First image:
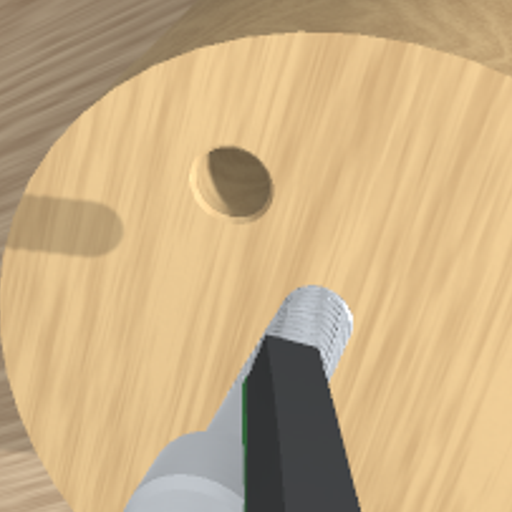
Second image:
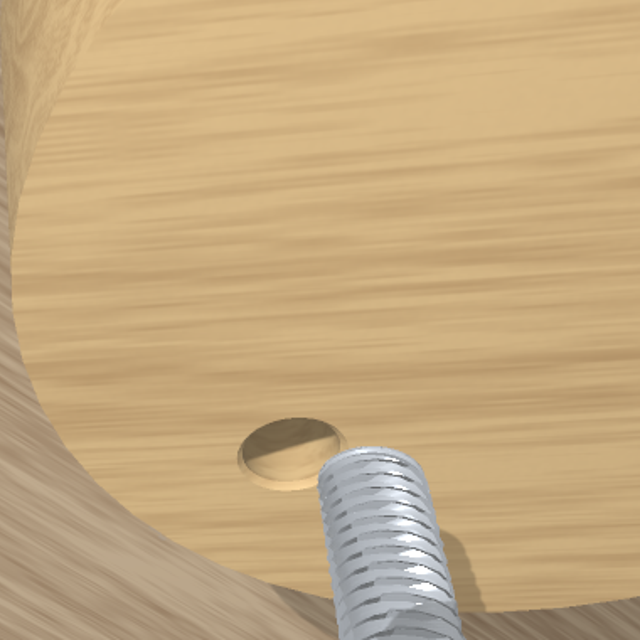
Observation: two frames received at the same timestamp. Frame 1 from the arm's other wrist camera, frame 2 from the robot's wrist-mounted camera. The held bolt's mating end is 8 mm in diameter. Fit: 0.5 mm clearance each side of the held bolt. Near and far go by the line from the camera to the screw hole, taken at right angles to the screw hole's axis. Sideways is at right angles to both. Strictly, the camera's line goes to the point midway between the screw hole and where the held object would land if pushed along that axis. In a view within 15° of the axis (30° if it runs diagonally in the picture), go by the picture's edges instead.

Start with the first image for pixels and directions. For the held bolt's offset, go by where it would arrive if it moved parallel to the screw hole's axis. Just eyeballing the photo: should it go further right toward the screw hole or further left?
It should go further left.

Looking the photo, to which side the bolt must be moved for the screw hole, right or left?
Left

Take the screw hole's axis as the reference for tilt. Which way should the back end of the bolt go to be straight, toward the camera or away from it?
Away from the camera, by 7°.

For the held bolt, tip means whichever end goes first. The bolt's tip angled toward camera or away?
away

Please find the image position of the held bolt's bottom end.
(316, 318)

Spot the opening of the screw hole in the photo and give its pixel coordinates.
(231, 184)

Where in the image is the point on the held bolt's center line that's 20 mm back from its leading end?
(266, 411)

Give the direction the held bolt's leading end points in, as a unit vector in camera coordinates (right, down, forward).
[0.31, -0.28, 0.91]

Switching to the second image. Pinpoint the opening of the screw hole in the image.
(292, 455)

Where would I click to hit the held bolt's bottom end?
(370, 478)

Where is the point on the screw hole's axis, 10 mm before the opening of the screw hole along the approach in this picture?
(317, 542)

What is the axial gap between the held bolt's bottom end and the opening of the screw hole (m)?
0.0159 m

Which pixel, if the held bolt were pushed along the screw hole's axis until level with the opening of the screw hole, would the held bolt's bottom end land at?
(320, 334)

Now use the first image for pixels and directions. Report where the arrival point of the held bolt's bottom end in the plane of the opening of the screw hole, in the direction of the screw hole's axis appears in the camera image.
(353, 245)

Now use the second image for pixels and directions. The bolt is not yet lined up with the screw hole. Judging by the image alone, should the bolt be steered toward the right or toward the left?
Toward the left

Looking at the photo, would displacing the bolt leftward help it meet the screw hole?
Yes
